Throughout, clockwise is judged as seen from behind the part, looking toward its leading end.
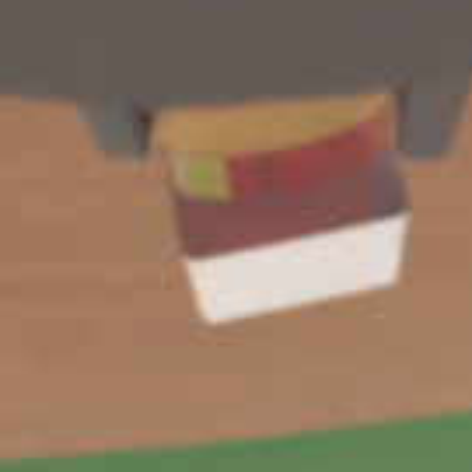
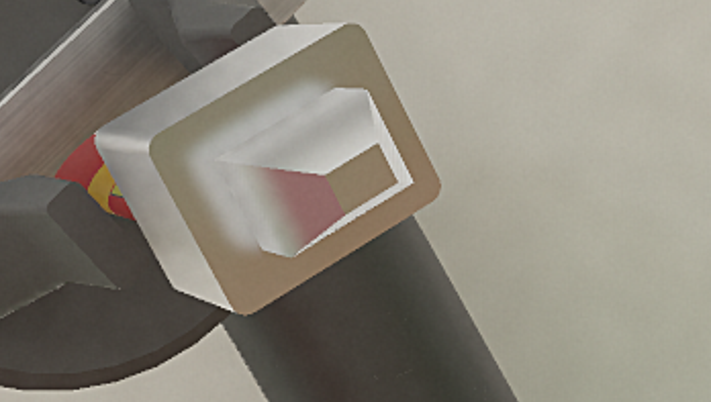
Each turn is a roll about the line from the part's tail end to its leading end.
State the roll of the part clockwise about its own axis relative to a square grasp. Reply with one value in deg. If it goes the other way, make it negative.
-13.6
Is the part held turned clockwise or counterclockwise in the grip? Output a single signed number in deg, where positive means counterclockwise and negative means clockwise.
13.6
